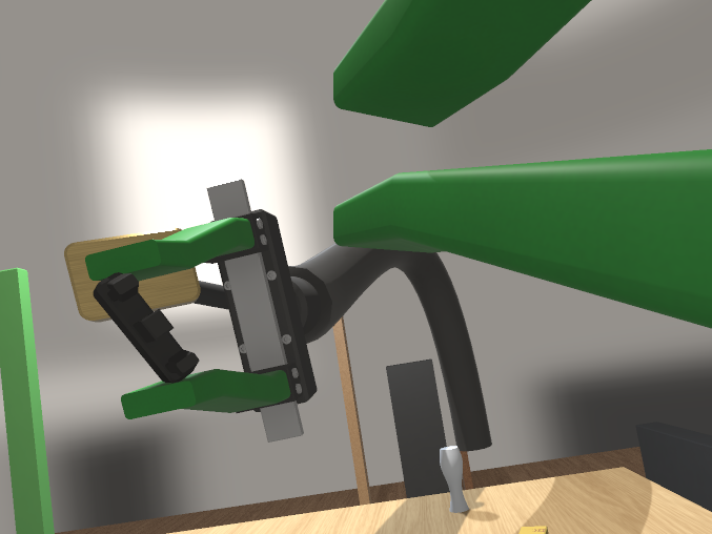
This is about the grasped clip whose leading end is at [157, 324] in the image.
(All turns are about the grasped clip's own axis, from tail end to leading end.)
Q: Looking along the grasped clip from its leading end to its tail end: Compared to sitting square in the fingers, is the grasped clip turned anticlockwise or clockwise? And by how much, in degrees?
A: 23° anticlockwise
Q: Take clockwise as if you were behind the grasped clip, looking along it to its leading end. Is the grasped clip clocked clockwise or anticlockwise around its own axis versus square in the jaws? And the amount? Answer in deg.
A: 23° clockwise
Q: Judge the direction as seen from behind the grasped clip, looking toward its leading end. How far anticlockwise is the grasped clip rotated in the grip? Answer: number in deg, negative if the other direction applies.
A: -23
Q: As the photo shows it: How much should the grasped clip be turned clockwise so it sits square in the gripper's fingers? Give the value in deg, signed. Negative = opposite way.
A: 23
